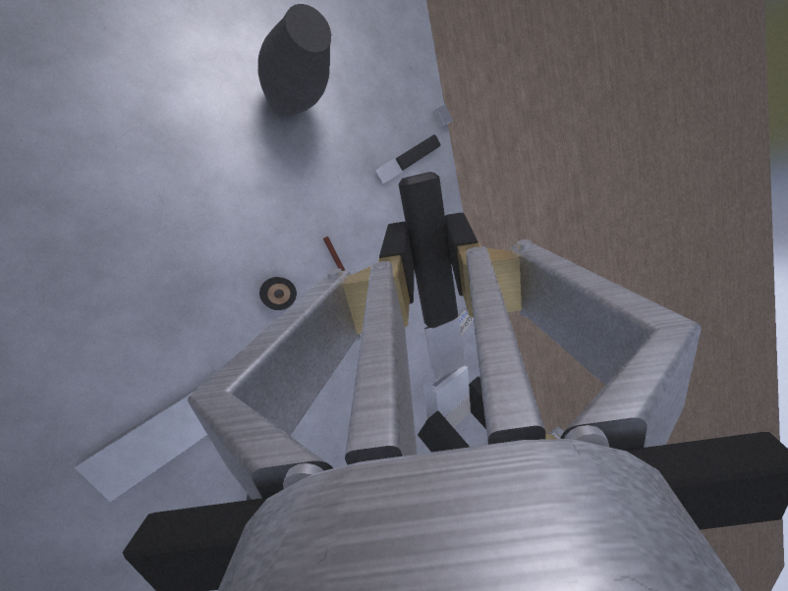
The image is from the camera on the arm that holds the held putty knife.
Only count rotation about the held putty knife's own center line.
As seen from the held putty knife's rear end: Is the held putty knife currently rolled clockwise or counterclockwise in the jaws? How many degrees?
25° counterclockwise
